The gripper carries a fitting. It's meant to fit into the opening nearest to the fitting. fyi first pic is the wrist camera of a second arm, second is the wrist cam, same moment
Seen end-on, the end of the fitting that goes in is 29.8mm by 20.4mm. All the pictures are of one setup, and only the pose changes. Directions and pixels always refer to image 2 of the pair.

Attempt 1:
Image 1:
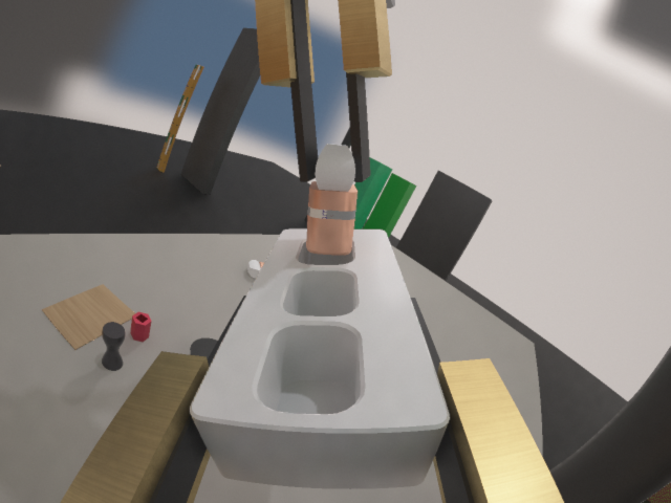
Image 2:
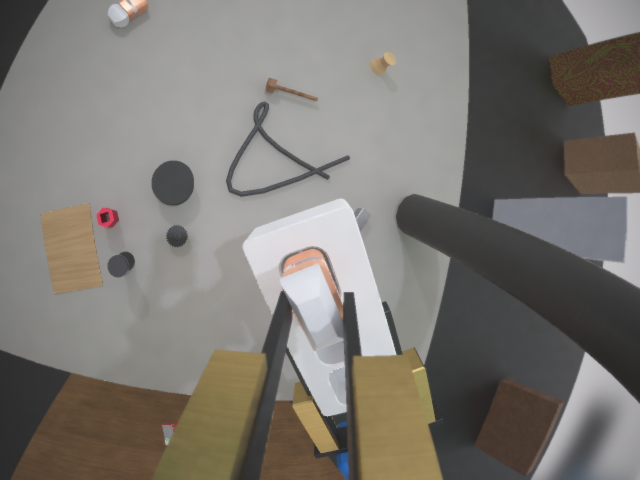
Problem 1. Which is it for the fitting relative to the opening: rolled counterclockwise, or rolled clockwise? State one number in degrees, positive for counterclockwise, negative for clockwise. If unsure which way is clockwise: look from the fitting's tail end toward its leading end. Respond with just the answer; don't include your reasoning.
3
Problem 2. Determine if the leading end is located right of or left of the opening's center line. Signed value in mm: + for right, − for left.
0.2
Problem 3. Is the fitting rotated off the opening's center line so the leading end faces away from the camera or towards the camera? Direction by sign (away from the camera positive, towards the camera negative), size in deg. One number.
4
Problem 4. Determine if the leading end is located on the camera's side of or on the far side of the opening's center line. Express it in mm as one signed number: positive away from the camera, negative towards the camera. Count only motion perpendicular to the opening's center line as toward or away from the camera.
-2.2

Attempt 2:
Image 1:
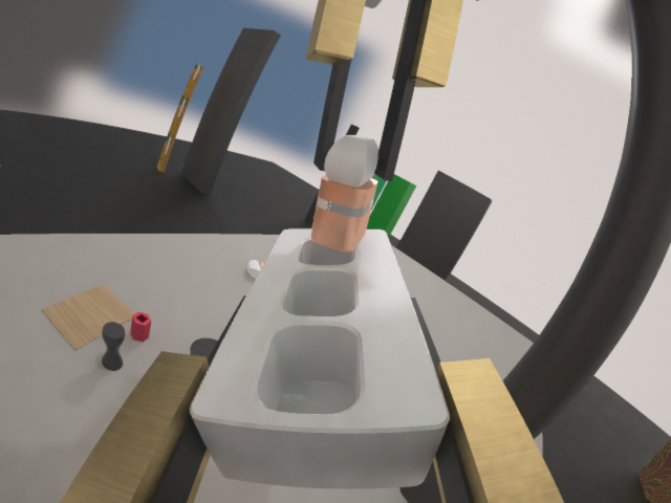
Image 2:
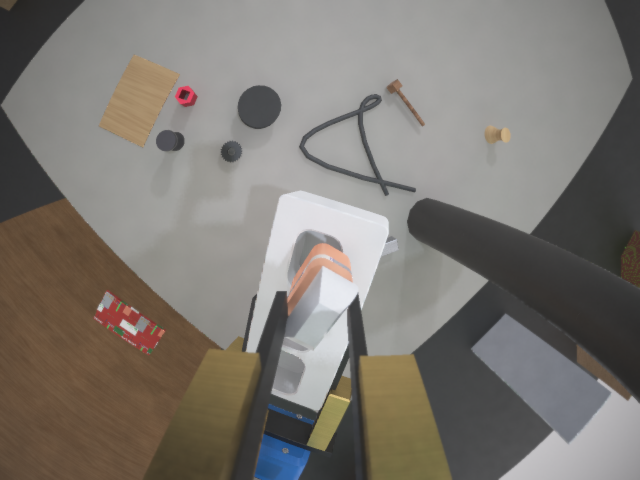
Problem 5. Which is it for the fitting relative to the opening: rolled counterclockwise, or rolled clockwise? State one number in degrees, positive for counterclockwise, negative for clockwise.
-16
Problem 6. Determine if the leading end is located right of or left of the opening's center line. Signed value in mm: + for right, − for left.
5.5
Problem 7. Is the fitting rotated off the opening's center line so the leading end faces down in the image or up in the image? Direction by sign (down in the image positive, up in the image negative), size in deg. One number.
-5
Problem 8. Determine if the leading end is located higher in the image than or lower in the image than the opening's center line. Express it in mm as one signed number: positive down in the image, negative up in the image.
1.7

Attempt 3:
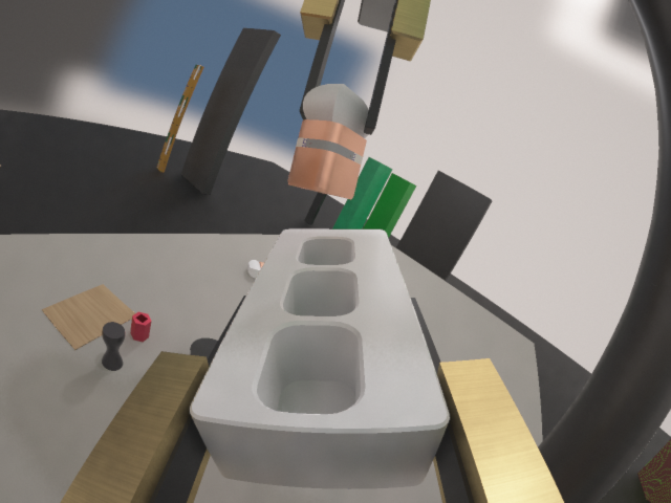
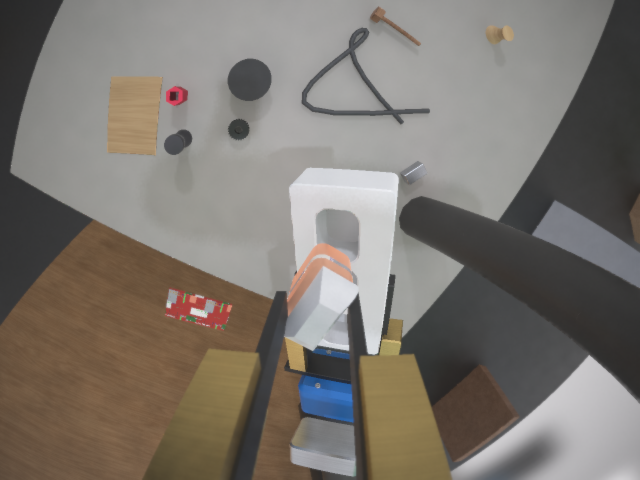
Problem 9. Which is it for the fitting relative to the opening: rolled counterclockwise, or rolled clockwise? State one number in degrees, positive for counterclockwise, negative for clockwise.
-32
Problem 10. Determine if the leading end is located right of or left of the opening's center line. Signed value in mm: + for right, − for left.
-0.4
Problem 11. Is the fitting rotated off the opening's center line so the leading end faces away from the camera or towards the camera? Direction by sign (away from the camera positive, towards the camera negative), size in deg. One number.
17
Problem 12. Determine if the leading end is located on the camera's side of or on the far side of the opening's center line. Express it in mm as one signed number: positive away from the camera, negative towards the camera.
4.2
